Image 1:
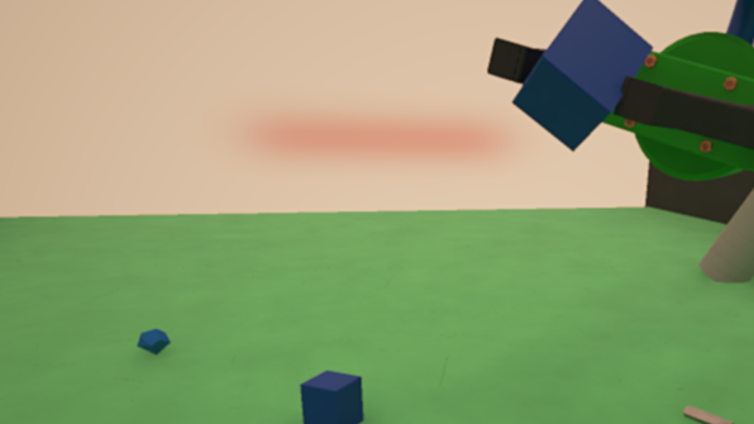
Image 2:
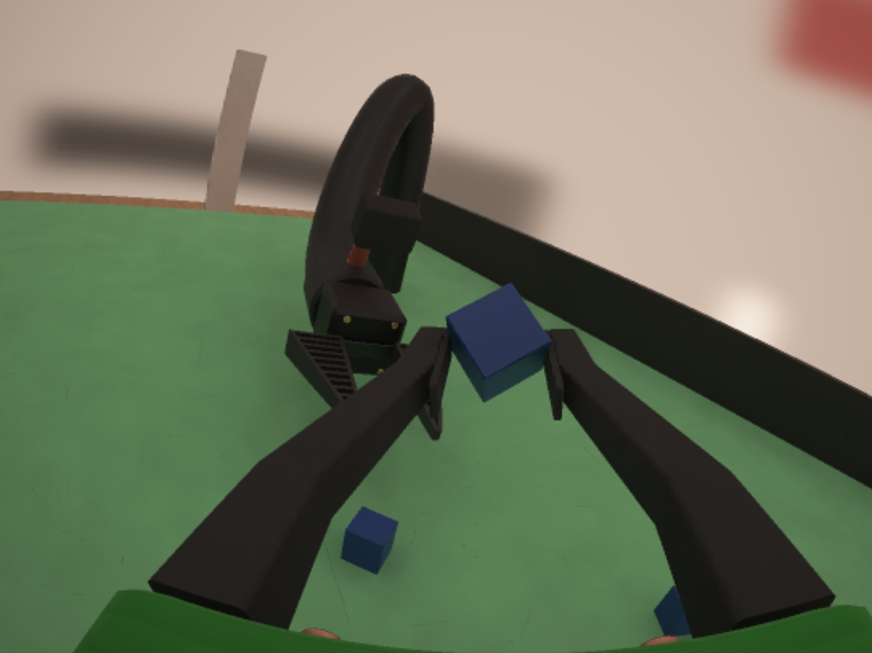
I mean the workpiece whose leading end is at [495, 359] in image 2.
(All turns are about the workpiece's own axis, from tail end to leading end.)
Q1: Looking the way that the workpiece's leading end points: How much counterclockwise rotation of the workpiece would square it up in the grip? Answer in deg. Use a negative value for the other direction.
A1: -32

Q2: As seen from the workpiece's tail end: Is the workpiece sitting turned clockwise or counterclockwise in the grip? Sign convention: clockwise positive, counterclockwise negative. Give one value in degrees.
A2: -32

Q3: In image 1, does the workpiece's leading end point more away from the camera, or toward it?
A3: toward

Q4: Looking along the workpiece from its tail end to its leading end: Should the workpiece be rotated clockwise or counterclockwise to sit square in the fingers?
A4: clockwise
